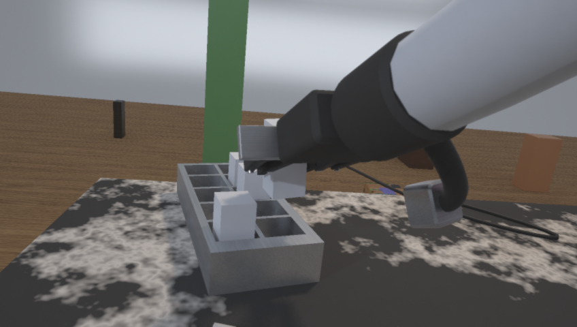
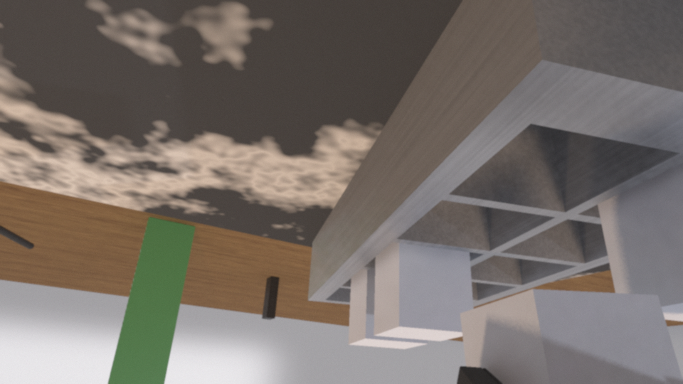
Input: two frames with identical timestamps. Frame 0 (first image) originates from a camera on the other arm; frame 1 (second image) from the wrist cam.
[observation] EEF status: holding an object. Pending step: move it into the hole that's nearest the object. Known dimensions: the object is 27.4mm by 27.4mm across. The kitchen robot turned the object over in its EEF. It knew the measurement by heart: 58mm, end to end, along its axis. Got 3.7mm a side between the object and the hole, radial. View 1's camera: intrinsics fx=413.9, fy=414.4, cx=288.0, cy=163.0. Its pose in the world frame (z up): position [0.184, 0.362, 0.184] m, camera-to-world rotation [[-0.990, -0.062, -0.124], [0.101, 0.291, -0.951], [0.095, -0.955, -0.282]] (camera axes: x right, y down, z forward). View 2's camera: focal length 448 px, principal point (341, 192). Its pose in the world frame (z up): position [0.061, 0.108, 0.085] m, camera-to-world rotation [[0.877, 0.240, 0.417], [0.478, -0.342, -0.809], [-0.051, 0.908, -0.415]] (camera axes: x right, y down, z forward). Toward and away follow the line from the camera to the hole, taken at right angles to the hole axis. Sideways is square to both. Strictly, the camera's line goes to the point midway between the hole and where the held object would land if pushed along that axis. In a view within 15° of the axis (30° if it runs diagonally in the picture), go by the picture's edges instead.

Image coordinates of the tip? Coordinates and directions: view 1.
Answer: (283, 191)

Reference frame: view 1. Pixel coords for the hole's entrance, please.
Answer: (278, 226)

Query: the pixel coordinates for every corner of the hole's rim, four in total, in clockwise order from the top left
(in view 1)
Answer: (252, 219), (290, 216), (306, 234), (265, 237)

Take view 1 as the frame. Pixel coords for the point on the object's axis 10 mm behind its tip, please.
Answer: (283, 180)

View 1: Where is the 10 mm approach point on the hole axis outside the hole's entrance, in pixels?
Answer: (279, 215)

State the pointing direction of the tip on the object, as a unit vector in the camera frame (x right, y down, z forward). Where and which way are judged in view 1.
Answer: [-0.04, 0.95, 0.31]

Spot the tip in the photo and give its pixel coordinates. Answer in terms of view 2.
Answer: (549, 305)

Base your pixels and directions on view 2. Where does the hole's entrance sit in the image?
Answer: (551, 176)

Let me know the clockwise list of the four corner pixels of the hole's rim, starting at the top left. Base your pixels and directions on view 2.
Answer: (448, 194), (530, 123), (680, 153), (565, 212)

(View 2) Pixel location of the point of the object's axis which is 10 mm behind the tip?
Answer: (559, 355)

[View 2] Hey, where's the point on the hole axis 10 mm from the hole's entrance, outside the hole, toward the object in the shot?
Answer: (557, 215)

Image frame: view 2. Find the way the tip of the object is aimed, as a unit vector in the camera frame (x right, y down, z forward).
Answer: [-0.01, -0.91, 0.41]

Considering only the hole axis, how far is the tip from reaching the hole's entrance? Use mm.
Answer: 29.4 mm

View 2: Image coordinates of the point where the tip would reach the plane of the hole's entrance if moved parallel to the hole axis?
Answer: (532, 181)

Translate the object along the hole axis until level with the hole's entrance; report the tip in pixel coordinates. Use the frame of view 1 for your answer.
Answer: (280, 224)

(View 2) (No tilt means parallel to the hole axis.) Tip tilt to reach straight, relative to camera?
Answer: 2° away from the camera.

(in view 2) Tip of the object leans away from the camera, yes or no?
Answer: No

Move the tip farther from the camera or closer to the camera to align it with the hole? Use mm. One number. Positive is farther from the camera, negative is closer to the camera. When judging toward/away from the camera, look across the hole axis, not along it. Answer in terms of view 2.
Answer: -1.3

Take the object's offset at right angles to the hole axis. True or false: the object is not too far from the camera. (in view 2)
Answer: False

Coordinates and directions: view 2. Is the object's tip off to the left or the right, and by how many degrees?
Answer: The left, 3°

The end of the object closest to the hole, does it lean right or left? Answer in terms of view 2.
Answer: It leans left.

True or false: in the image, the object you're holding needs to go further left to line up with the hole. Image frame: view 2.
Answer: False

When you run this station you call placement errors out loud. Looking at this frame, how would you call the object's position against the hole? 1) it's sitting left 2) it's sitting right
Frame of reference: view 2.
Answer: 1

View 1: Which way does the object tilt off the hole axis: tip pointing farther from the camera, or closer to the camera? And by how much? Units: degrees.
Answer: 2° farther

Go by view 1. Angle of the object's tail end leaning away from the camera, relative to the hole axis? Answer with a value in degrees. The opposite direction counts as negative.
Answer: -2
